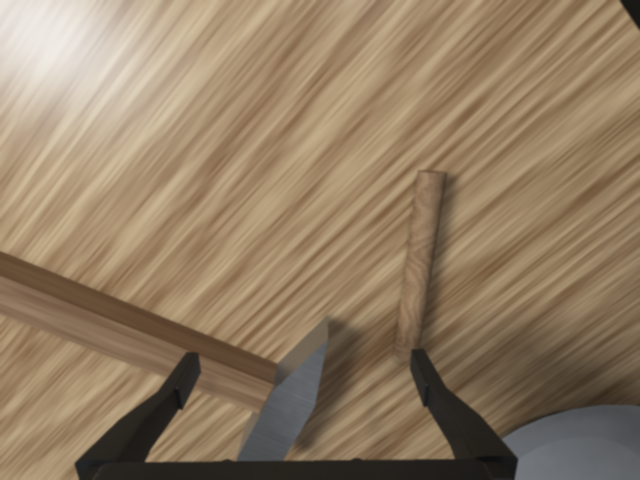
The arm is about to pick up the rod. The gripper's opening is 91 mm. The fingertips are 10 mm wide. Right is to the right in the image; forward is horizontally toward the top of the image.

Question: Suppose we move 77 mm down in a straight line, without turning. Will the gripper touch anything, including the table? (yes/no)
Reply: no
